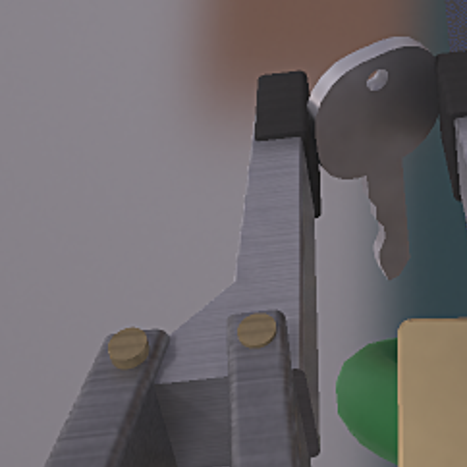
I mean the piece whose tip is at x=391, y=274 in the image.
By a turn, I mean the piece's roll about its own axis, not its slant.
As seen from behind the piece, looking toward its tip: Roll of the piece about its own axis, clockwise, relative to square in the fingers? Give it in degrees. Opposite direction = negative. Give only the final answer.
-27
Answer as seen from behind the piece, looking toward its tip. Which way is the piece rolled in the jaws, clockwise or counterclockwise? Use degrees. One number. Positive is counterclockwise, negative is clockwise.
27
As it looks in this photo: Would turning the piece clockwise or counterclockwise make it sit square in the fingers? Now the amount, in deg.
Clockwise, 27°
